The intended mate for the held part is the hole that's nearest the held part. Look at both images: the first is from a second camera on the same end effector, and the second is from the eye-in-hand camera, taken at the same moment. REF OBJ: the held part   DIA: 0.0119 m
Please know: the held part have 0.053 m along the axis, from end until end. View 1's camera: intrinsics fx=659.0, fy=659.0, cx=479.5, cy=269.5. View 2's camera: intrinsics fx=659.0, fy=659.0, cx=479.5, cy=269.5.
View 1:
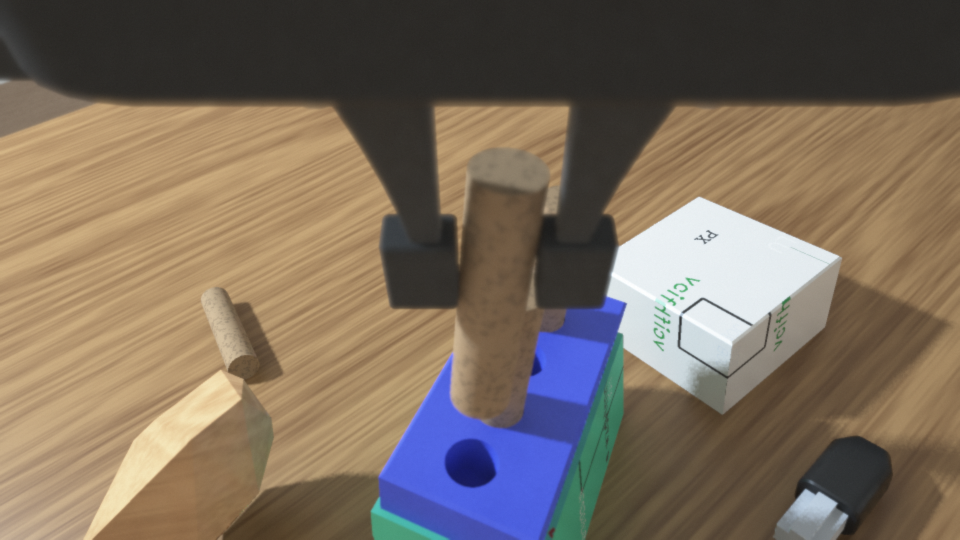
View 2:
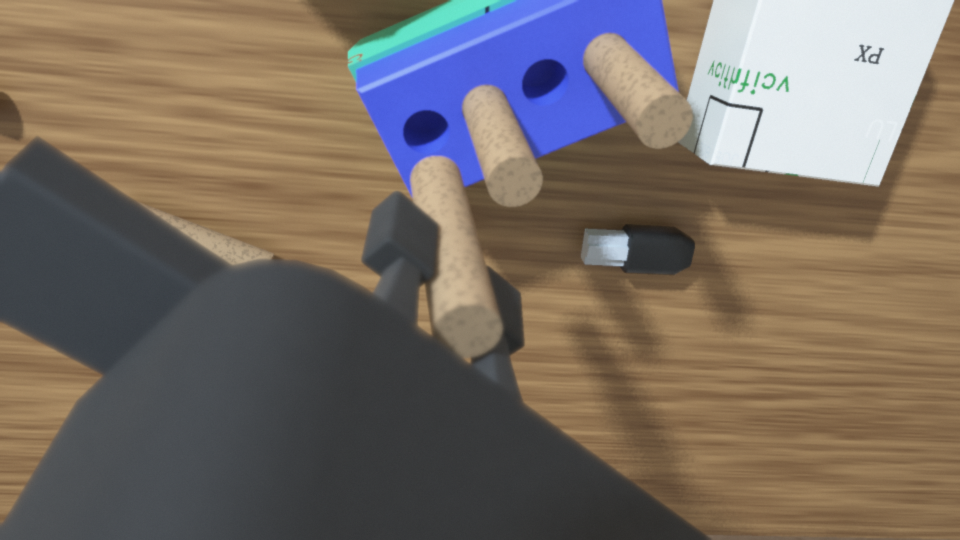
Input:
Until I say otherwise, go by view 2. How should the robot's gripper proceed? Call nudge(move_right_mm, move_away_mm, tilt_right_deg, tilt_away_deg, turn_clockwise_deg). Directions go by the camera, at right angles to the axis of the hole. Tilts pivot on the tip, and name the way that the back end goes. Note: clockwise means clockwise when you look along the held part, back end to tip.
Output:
nudge(0.0, 0.0, 0, 0, 0)
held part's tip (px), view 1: (480, 394)
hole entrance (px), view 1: (471, 462)
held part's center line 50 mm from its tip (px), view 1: (506, 188)
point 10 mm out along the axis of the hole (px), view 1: (474, 437)
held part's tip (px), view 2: (435, 178)
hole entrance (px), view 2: (426, 132)
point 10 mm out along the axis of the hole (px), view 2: (429, 149)
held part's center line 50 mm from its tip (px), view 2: (465, 320)
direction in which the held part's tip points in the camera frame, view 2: [-0.15, -0.59, 0.79]
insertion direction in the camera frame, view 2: [-0.15, -0.59, 0.79]
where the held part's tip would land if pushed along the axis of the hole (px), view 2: (426, 131)
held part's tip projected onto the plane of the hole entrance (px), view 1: (471, 462)

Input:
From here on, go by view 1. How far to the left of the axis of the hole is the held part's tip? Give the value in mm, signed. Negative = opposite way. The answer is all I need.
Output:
0.0
